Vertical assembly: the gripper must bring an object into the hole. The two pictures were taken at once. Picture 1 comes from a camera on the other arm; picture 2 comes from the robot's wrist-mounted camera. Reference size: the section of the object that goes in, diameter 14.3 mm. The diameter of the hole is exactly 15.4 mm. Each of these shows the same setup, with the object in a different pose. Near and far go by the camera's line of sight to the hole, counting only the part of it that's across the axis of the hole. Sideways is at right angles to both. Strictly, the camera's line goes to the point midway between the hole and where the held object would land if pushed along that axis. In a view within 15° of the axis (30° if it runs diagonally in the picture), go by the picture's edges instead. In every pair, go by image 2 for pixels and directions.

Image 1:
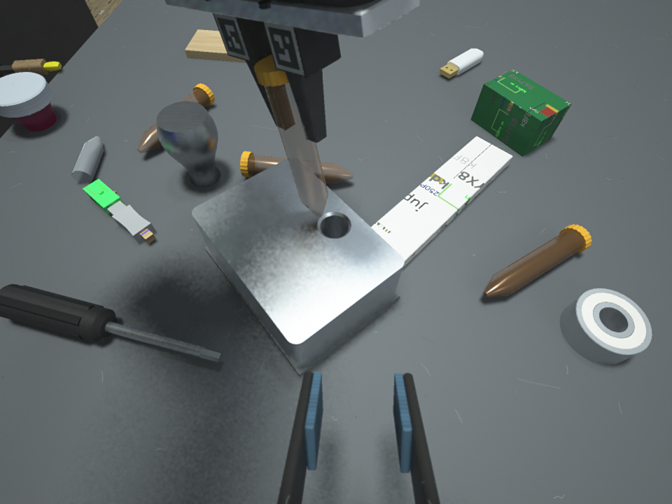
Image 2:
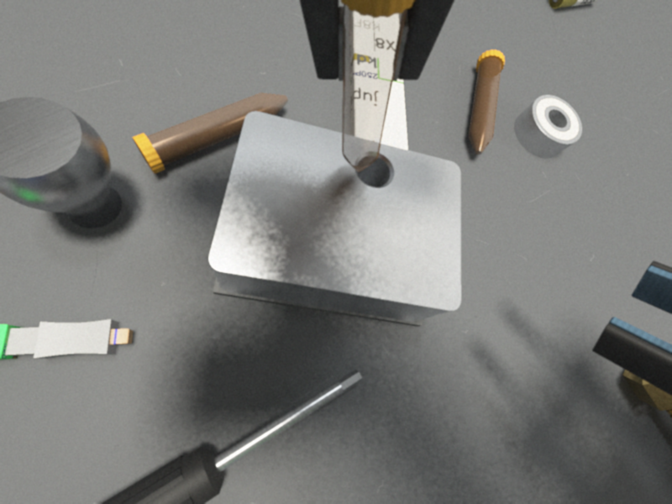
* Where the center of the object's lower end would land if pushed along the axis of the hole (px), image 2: (356, 172)
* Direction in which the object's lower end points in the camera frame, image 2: [0.00, 0.30, 0.95]

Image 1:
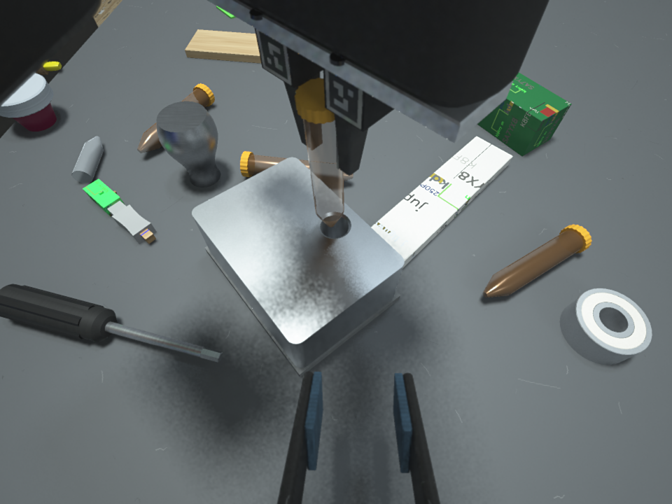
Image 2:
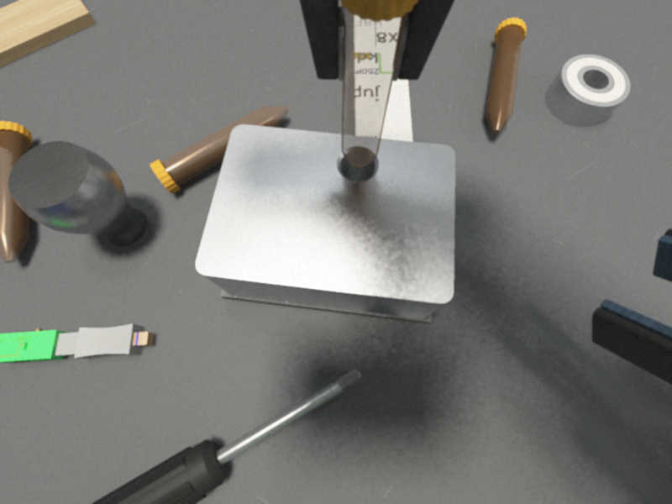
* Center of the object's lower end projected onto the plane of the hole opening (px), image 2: (357, 169)
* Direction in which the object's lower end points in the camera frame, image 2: [0.00, 0.27, 0.96]
